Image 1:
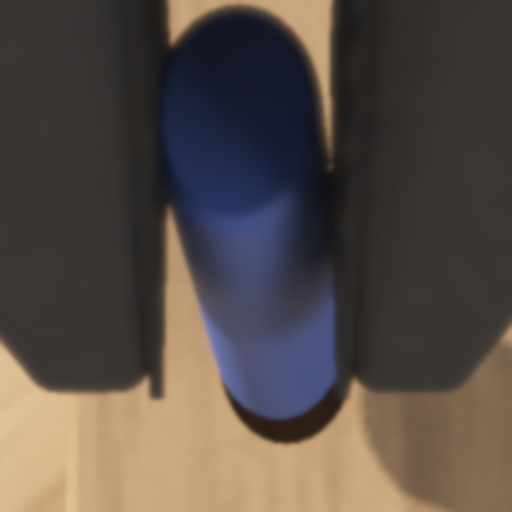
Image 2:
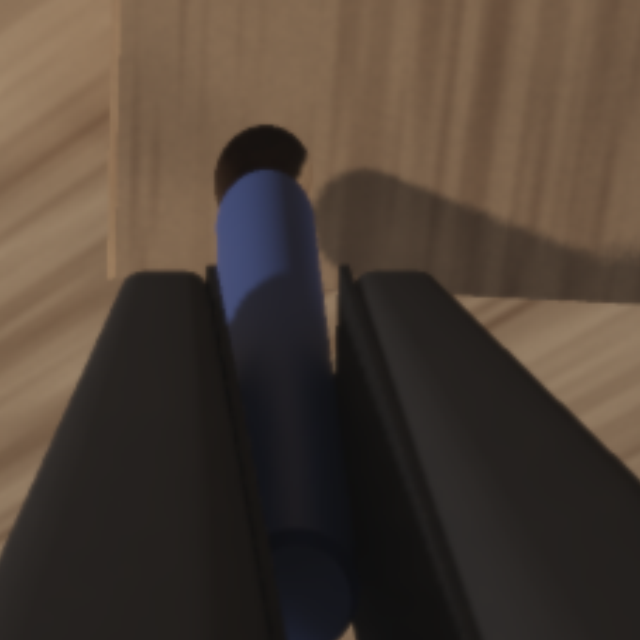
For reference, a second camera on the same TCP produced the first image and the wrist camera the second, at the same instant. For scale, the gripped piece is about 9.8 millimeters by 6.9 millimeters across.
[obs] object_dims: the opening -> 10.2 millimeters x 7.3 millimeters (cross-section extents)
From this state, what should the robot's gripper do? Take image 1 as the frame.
It's lined up and straight, so guide it straight in.
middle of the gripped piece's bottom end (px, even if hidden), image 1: (279, 326)
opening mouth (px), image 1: (286, 348)
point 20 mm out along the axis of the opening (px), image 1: (261, 231)
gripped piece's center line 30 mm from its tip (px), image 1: (238, 123)
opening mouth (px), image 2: (263, 182)
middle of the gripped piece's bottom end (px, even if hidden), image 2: (264, 221)
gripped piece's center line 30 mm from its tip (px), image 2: (293, 584)
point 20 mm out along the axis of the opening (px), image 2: (278, 384)
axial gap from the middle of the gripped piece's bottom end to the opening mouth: 4.4 mm
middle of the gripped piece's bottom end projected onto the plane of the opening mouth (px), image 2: (261, 182)
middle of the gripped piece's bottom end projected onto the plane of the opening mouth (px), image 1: (284, 349)
